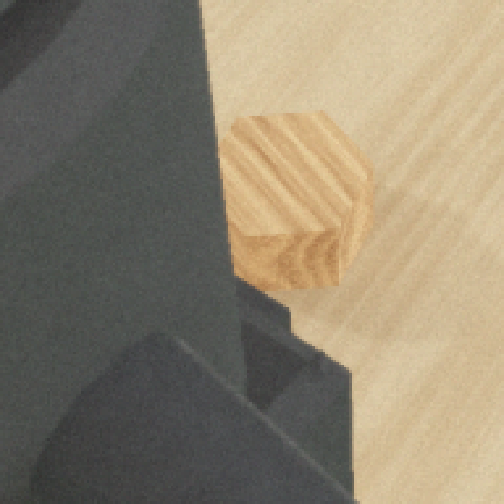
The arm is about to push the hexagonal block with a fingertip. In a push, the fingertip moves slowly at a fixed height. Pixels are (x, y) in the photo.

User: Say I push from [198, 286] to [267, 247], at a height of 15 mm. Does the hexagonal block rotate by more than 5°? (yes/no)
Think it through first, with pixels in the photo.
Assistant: In the photo, it goes mostly right.
The center of mass is at [288, 201].
The push's line passes below the center of mass.
Pushing right, below the center of mass, turns it counterclockwise.
Answer: yes
